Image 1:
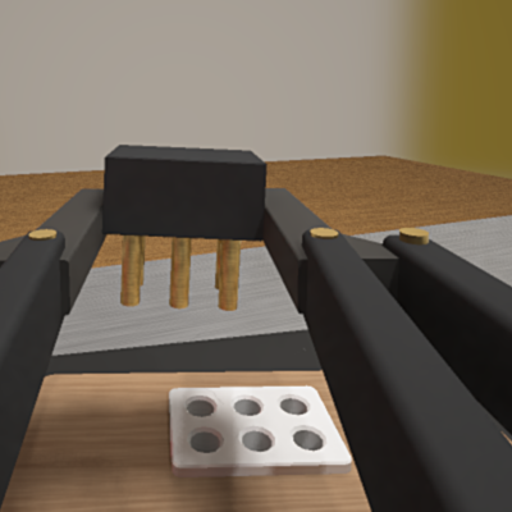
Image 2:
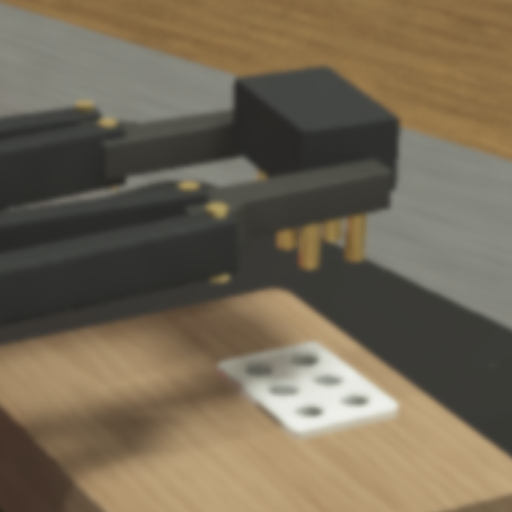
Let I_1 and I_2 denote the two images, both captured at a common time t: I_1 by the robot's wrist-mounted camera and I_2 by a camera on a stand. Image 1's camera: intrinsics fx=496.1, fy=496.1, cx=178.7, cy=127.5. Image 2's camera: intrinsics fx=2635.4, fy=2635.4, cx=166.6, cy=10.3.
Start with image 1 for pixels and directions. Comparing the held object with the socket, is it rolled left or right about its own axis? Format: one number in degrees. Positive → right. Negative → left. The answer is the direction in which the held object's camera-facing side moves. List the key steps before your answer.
Across its bottom, its midline runs from (126,292) to (231,297)
Matched to the socket, that would run from (125,293) to (231,295)
So it's rolled about 3° left
So: -3
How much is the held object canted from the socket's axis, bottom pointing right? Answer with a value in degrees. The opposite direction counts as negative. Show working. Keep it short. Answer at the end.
Bottom at (178,294)
30 mm back along its center line: (184,179)
If it were straight, that would be at (180,179)
The difference has a component of 3.3 px right
At about 3.95 px/mm, that's 3.3 / 3.95 = 0.8 mm
Its tail end leans asin(0.8 / 30) = 2° that way, so its bottom points left
So: -2
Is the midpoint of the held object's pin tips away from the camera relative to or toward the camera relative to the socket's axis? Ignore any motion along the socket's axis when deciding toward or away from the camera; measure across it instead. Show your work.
Image 1: bottom at (178,294), socket at (251,420)
Image 2: bottom at (309,241), socket at (306,383)
Let g be the gap along the axis, d the offset away from image 1's camera, and s the offset to the right in image 1
s ≈ -18.9 mm
In image 1 it looks 26.0 mm out along the axis: 0.82 g + 0.58 d + 0.05 s = 26.0
In image 2 it looks 0.2 mm across the axis (right is positive): 0.93 d + 0.38 s = 0.2
Solving: g = 27.2 mm, d = 7.9 mm
So: away
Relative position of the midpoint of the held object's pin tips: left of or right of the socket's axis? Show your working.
Bottom at (178,294), socket at (251,420)
Gap along the axis ≈ 27.4 mm
Pushed straight in, it lands at (177,395)
Its miss has a component of 75.2 px left
Scale that way ≈ 3.97 px/mm
Offset = 75.2 / 3.97 = 18.9 mm
So: left
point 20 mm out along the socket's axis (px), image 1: (254,342)
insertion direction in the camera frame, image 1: [-0.02, 1.00, 0.09]
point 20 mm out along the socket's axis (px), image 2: (307,305)
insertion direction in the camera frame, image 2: [0.00, 0.95, 0.31]
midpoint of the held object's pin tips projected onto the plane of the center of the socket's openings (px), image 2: (307,346)
